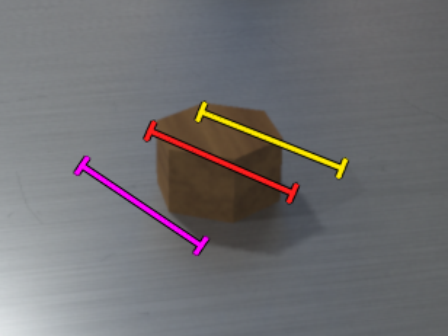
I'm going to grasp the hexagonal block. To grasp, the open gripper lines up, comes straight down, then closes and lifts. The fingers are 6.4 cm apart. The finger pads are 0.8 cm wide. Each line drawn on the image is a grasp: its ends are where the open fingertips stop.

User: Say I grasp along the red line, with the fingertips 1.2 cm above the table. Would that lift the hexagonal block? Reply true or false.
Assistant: true
